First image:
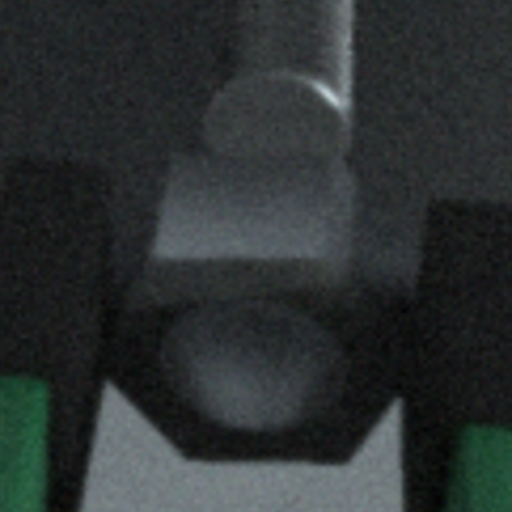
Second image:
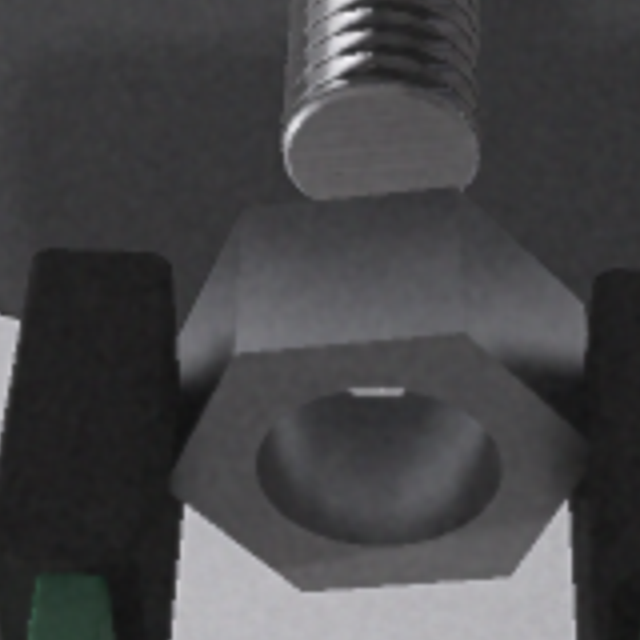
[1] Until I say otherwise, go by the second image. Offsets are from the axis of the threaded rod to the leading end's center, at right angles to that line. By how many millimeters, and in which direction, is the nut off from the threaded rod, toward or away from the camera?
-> 0.9 mm toward the camera
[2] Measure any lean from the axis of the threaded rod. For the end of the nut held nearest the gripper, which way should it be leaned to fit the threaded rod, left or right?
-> left
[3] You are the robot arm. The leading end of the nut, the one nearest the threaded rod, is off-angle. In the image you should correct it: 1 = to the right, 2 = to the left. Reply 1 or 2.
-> 1
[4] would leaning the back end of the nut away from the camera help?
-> yes
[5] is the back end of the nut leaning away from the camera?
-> no
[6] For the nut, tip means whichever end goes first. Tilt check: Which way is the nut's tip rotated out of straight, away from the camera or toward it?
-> The tip is rotated 3° away from the camera.
